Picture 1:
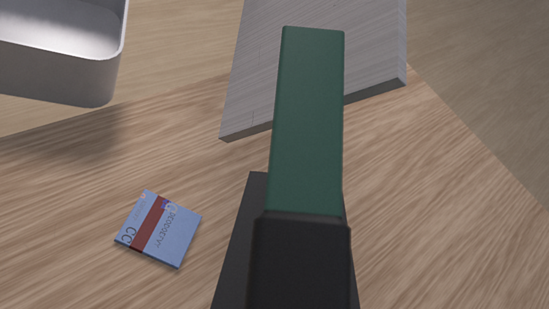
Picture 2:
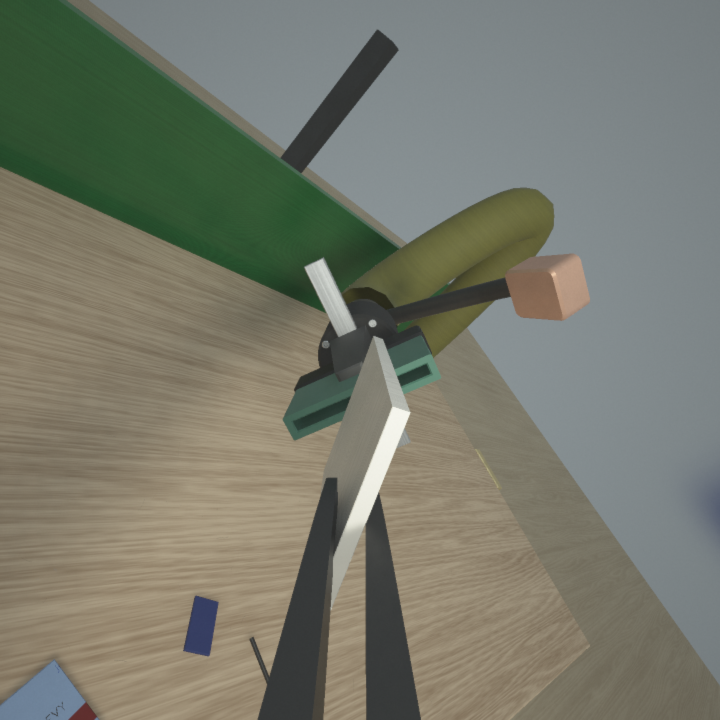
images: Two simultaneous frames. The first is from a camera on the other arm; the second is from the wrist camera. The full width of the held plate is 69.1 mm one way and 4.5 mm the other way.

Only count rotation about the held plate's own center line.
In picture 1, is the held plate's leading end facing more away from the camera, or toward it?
Toward
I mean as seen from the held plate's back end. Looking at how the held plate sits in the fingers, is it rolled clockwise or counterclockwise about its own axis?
Clockwise
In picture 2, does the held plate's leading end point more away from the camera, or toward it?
Away
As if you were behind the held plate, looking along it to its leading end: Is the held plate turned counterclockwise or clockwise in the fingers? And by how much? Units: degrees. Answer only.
Clockwise, 20°
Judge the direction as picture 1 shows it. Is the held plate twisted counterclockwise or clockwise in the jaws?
Counterclockwise
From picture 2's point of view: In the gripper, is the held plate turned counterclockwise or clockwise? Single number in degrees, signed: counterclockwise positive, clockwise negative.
-20
